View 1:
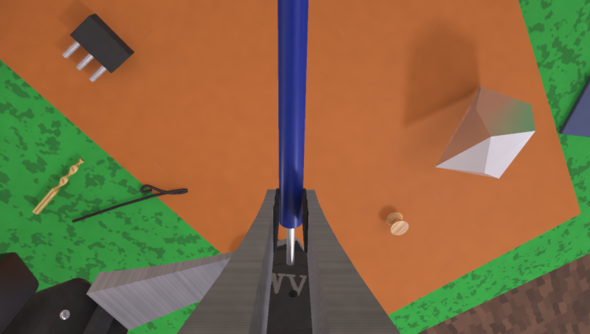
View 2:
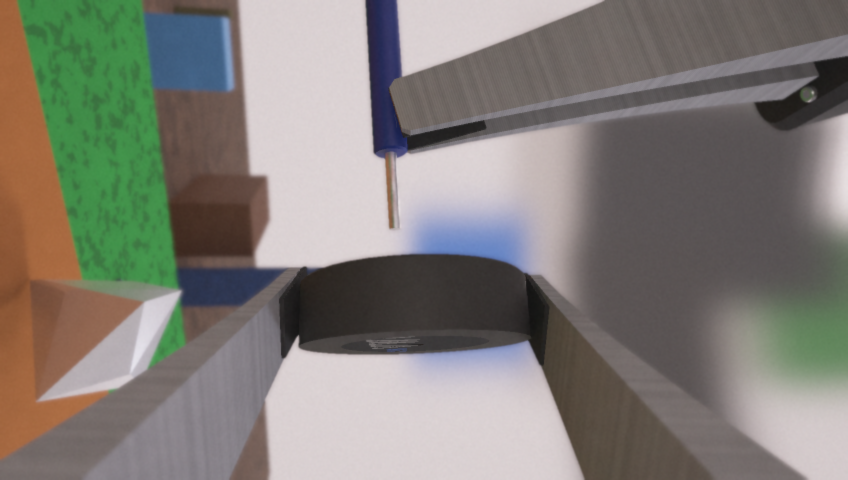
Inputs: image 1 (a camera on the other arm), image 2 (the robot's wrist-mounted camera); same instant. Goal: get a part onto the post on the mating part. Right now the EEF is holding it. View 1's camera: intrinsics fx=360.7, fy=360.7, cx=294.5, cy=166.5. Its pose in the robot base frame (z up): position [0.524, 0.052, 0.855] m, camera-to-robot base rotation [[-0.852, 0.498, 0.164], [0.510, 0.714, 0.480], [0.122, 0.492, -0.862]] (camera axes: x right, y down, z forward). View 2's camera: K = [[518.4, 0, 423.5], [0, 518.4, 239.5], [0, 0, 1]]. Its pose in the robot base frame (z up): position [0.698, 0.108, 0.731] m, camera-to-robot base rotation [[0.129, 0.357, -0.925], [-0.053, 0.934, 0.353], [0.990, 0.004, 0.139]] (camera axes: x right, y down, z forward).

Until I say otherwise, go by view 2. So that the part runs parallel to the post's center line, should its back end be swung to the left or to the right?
right
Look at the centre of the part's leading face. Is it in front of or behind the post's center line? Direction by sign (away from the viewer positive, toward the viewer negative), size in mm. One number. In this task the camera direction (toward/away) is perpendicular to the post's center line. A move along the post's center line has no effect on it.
1.3
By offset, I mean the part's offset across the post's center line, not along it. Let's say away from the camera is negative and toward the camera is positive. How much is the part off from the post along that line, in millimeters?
-1.3 mm
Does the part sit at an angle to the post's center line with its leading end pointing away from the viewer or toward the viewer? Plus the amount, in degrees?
away, 6°
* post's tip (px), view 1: (290, 262)
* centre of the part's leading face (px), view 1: (293, 293)
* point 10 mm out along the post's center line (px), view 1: (290, 280)
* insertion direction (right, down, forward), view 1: [0.01, -0.89, -0.45]
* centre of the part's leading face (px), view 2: (413, 282)
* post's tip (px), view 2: (395, 229)
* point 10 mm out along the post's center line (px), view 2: (397, 267)
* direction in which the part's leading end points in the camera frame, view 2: [-0.04, -0.96, 0.29]
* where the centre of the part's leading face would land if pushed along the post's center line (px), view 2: (409, 229)
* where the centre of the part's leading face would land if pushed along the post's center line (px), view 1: (293, 269)
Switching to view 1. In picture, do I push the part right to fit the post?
No
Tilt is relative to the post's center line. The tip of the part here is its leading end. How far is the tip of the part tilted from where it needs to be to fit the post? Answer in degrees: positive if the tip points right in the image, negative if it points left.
+6°
